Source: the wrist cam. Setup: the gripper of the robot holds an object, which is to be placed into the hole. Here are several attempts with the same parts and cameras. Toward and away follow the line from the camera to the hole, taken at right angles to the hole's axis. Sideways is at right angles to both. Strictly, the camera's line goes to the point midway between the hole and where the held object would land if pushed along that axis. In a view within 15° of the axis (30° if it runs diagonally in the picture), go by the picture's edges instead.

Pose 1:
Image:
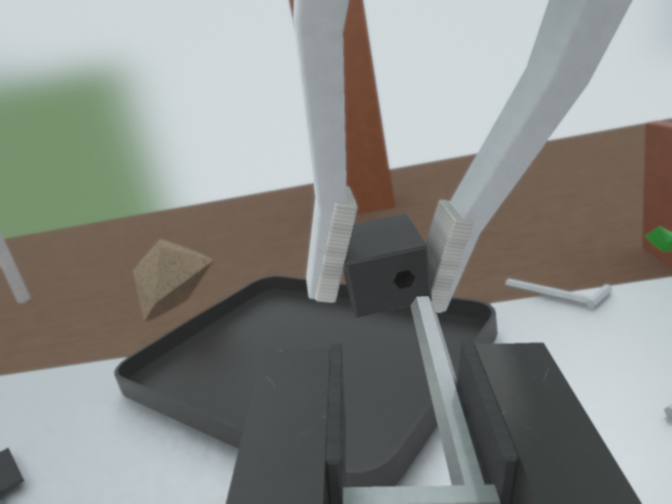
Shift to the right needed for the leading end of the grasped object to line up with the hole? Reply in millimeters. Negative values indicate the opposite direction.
-1.4
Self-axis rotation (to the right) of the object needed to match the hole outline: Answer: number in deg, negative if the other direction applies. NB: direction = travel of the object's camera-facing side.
-7
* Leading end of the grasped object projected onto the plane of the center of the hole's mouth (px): (409, 280)

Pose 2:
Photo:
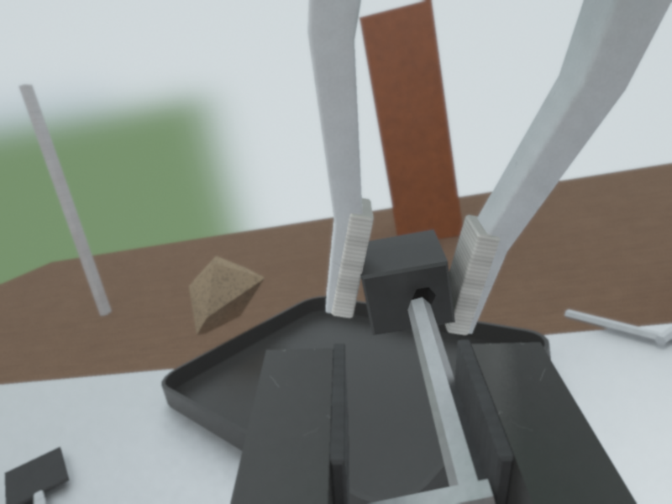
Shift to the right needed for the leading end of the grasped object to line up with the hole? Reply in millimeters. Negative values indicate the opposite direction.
2.1
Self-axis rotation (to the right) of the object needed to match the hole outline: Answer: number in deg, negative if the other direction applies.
6
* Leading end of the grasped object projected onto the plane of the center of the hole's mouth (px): (416, 298)

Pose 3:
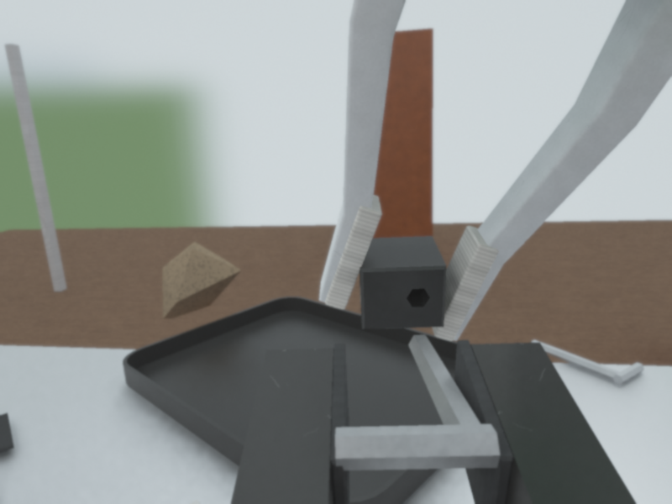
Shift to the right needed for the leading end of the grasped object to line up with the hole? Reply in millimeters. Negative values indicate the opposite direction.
3.1
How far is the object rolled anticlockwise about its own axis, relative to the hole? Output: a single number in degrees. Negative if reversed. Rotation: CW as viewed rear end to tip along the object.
0
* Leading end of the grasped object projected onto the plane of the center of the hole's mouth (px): (415, 328)

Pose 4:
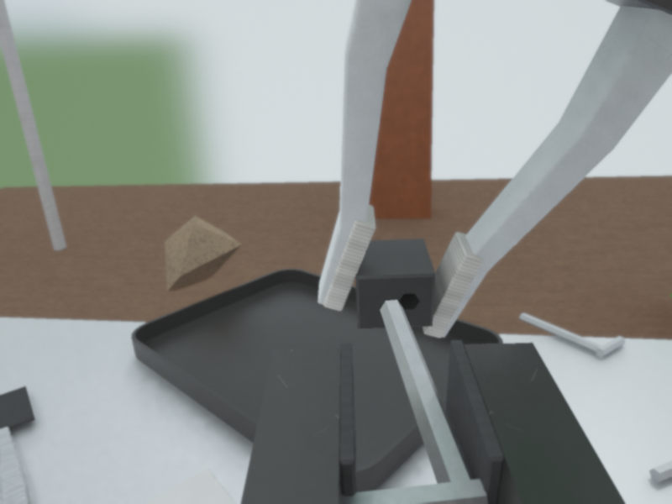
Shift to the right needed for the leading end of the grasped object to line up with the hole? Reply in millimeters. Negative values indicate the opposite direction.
5.5
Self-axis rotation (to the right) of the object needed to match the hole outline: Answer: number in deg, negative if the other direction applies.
0
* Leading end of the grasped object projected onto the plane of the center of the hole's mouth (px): (386, 277)
